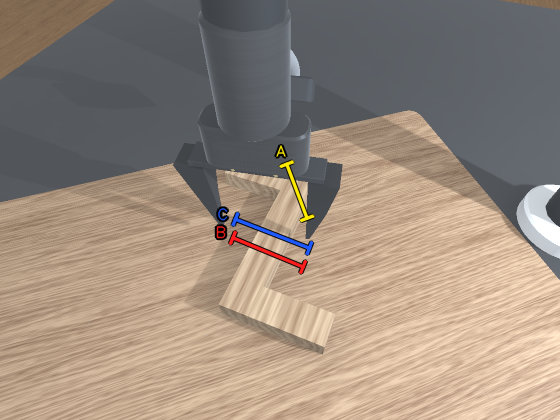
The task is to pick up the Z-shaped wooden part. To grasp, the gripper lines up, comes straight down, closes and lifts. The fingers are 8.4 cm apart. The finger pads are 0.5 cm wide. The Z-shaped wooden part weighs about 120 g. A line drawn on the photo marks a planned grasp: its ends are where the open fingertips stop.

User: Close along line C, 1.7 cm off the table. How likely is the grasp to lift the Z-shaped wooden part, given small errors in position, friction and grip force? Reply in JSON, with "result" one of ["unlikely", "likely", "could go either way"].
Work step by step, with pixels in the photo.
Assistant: Open fingertips: (235, 219) and (309, 248)
Way in: clear.
The fingers overlap it by 0.4 cm from their tips.
Width at the pads: 2.9 cm
Once gripped, the pads press on it head-on.
Weight: about 120 g
Center of mass: (273, 239), 0.4 cm horizontally from the middle of where it's gripped
The pads can hold that.
Answer: {"result": "likely"}
